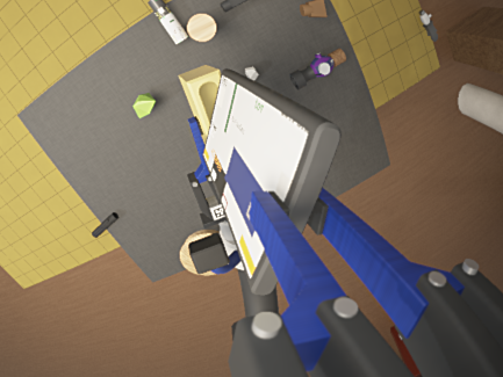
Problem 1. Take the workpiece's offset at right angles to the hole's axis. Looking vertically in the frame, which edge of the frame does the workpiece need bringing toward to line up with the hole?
The bottom edge

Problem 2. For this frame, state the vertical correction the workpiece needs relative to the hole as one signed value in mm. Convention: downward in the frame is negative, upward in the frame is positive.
-12 mm

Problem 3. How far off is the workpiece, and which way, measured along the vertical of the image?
12 mm toward the top

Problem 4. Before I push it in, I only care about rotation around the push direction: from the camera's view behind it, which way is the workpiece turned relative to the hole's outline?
Clockwise

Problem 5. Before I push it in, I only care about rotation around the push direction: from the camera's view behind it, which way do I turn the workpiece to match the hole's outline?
Counterclockwise

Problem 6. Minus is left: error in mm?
-8 mm

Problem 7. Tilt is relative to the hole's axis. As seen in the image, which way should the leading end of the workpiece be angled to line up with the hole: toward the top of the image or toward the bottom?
bottom

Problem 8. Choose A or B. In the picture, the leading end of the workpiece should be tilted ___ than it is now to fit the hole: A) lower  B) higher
A

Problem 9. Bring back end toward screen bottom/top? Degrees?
Toward screen top, 2°

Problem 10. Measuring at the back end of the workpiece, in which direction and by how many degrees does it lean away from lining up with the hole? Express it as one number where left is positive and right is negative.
+2°

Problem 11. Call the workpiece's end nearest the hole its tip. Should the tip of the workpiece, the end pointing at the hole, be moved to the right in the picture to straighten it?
No

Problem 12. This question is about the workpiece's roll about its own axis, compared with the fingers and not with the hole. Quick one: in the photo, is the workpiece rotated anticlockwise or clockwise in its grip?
It's rotated clockwise in its grip.
